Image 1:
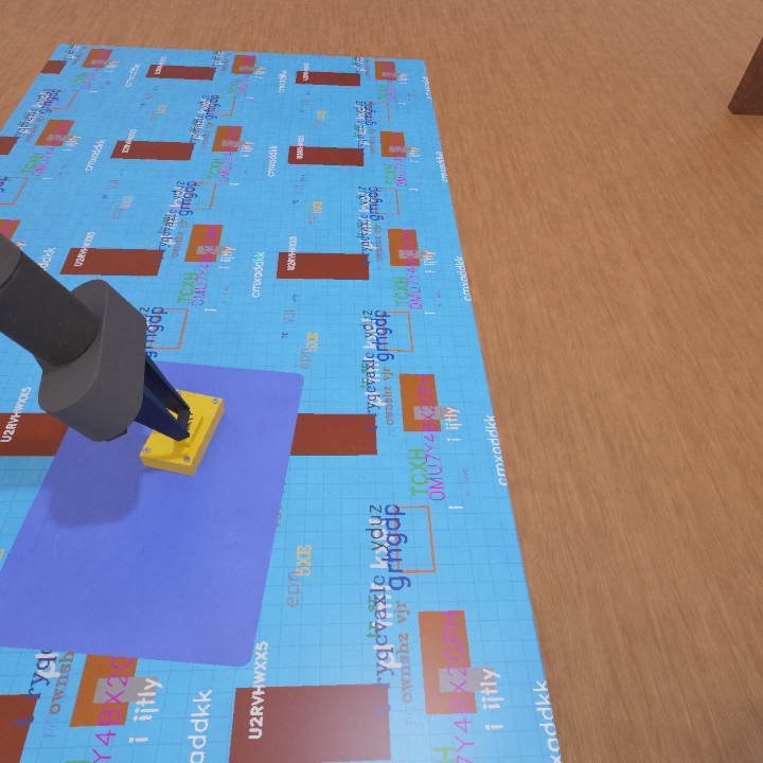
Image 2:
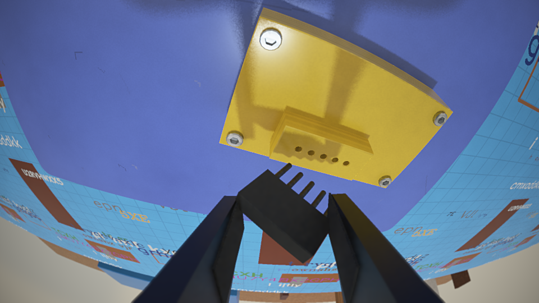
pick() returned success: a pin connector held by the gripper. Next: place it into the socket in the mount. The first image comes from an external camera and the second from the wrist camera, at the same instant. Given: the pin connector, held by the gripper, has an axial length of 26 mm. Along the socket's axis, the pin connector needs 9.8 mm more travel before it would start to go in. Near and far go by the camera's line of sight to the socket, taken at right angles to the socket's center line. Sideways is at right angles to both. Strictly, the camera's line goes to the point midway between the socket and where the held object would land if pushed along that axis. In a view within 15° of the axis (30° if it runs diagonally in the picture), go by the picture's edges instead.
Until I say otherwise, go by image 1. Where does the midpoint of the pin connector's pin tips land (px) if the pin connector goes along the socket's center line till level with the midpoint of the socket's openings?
(191, 429)
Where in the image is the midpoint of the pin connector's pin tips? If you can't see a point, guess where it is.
(189, 424)
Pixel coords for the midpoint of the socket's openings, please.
(188, 426)
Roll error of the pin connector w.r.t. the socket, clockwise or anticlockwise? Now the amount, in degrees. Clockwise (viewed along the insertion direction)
0.7 degrees clockwise
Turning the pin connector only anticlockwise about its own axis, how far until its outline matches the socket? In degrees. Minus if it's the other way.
0.7
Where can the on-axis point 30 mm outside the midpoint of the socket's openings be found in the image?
(182, 408)
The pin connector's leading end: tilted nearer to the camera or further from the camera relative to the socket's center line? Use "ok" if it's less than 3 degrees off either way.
further
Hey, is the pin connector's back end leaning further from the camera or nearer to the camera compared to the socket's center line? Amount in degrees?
29.0 degrees nearer
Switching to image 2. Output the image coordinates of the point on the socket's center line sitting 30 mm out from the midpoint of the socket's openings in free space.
(335, 229)
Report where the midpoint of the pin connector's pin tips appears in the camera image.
(312, 183)
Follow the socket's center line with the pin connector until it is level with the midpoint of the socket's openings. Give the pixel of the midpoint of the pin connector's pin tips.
(309, 163)
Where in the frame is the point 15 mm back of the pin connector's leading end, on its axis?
(290, 207)
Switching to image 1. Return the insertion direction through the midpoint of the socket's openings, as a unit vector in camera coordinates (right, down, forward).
[-0.06, 0.64, 0.77]
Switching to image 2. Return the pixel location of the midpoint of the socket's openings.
(323, 157)
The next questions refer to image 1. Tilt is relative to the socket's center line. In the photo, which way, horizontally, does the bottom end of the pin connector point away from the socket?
Right
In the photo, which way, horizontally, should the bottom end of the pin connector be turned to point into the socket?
Left
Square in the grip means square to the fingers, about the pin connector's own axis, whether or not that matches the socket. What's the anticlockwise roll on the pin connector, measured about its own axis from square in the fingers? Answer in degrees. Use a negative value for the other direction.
-28.0
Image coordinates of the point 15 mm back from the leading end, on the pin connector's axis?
(183, 423)
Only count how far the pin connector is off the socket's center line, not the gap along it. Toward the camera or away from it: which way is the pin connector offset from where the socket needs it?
Toward
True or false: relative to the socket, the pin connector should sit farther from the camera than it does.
True
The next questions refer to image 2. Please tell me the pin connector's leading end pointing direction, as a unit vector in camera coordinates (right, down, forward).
[0.54, -0.39, 0.75]
